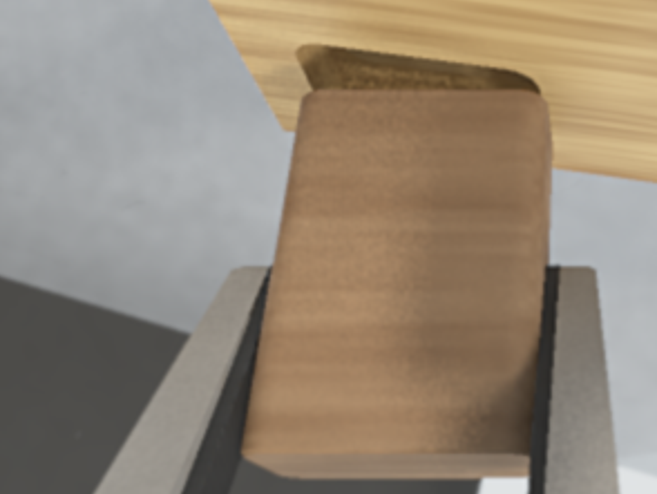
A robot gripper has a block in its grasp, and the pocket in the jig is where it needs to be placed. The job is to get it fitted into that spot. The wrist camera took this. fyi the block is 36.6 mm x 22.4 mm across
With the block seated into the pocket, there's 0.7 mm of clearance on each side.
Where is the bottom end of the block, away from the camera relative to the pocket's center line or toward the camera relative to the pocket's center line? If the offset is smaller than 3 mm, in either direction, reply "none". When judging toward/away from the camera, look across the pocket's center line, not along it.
none

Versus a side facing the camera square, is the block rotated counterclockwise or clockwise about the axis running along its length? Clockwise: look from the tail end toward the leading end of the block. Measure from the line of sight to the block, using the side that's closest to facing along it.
counterclockwise

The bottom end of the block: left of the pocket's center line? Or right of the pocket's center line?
right

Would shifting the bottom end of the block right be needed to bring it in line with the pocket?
no

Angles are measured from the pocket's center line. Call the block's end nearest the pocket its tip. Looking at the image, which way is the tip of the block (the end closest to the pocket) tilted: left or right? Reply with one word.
left

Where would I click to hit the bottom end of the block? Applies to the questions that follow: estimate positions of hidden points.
(432,122)

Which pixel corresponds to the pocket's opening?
(424,97)

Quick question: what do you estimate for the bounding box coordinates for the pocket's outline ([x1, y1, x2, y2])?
[287, 39, 547, 149]

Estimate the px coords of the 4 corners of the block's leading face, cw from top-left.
(298,89), (543,89), (551,151), (334,151)

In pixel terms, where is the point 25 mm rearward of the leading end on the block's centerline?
(417,279)

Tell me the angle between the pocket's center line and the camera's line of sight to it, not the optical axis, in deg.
61.9 degrees

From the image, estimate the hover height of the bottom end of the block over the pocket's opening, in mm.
4 mm

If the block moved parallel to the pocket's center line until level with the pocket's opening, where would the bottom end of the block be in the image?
(439,99)

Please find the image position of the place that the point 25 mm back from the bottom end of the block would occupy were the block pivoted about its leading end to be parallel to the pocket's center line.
(389,274)

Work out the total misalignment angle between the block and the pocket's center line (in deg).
9.2 degrees

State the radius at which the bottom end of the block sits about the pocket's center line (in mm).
2 mm
